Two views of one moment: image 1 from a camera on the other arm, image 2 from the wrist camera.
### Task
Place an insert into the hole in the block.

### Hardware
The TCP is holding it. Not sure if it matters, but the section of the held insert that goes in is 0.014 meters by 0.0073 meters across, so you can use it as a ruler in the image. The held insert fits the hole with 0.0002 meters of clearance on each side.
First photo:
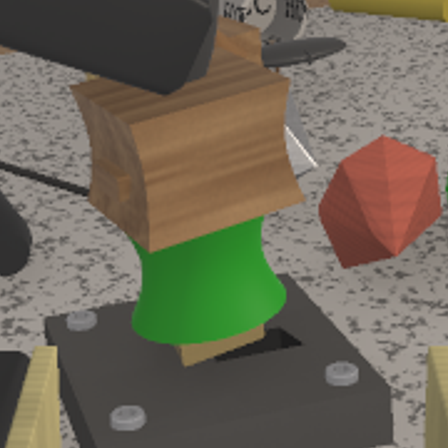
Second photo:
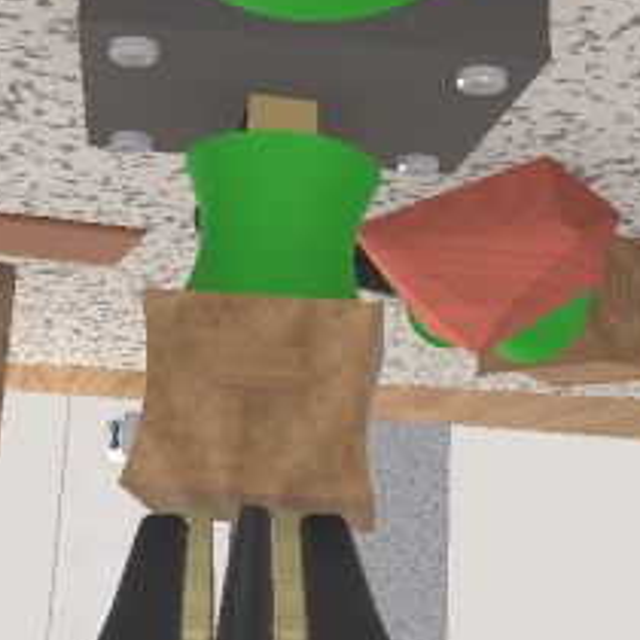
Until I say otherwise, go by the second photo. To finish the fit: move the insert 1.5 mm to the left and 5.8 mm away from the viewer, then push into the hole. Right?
Not yet. Tilt the insert's rear end 4.6 degrees away from the viewer, pivoting on its tip. Twist it 10.1 degrees clockwise, as seen from its rear end. Then make that move, and guide it straight in.
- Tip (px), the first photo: (214, 343)
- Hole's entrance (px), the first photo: (253, 343)
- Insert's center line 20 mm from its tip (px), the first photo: (197, 225)
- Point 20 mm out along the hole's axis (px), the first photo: (245, 222)
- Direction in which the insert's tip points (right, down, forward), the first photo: [0.13, 0.96, 0.25]
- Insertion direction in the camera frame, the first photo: [0.06, 0.98, 0.20]
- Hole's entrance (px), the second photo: (273, 127)
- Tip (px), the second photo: (287, 118)
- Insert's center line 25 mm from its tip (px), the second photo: (269, 336)
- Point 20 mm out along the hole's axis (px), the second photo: (264, 297)
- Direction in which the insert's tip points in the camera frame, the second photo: [0.09, -0.93, 0.36]
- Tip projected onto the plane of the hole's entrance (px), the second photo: (287, 112)
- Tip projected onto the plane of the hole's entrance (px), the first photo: (215, 347)
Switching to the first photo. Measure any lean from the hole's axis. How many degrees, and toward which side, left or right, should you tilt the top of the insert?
3.7 degrees, right
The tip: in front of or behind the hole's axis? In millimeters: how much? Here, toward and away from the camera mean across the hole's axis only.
0.6 mm in front
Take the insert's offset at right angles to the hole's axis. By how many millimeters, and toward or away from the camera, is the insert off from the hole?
0.6 mm toward the camera.
